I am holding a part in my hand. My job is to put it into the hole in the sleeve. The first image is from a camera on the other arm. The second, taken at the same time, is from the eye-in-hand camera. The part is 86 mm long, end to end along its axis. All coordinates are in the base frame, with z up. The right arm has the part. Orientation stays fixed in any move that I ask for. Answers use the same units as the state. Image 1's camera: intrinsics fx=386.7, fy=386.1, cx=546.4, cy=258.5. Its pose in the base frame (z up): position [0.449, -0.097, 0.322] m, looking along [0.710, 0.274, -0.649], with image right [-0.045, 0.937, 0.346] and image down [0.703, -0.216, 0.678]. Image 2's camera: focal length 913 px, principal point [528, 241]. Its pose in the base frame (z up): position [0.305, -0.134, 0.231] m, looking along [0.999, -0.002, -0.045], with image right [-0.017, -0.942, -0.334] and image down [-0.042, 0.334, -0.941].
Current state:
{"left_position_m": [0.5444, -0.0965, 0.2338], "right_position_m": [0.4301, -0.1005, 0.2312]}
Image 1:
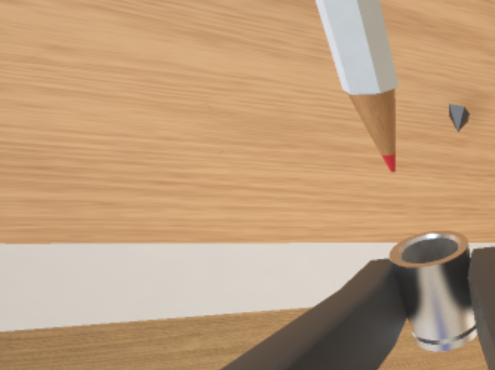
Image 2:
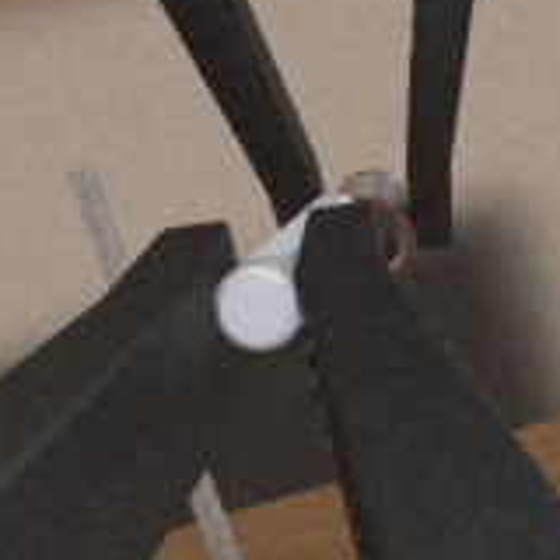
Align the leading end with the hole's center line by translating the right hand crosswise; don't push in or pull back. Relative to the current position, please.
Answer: [0.0047, 0.0038, -0.0160]
